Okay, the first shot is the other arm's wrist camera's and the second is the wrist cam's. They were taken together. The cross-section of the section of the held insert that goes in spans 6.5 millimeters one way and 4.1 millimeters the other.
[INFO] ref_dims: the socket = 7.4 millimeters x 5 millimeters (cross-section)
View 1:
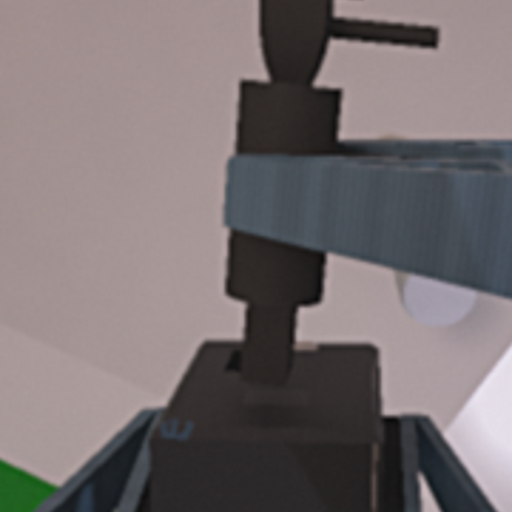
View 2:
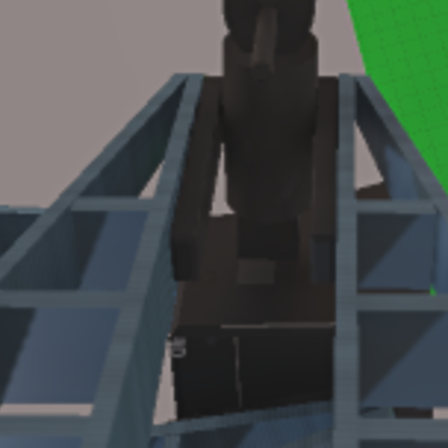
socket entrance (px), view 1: (253, 360)
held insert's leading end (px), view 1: (267, 373)
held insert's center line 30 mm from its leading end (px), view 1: (295, 36)
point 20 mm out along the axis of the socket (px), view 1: (252, 161)
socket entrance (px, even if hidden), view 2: (353, 244)
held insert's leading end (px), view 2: (269, 246)
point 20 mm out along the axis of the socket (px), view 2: (352, 88)
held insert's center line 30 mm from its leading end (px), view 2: (270, 8)
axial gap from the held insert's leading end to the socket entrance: 1.7 mm
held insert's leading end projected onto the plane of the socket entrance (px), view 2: (270, 259)
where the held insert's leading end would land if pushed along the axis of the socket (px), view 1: (267, 391)

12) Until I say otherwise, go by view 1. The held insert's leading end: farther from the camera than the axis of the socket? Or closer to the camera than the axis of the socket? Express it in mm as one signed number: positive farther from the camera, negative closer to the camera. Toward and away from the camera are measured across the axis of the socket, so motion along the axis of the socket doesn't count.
-9.3

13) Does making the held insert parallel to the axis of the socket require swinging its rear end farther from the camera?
no

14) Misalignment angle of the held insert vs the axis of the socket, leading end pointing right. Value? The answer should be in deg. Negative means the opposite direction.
-5

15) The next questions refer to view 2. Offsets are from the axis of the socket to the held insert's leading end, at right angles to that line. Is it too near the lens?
Yes

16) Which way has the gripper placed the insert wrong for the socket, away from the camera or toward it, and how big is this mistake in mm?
Toward the camera, 2.1 mm.

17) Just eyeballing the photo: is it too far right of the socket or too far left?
It's too far left.

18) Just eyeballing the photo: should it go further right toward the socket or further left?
It should go further right.
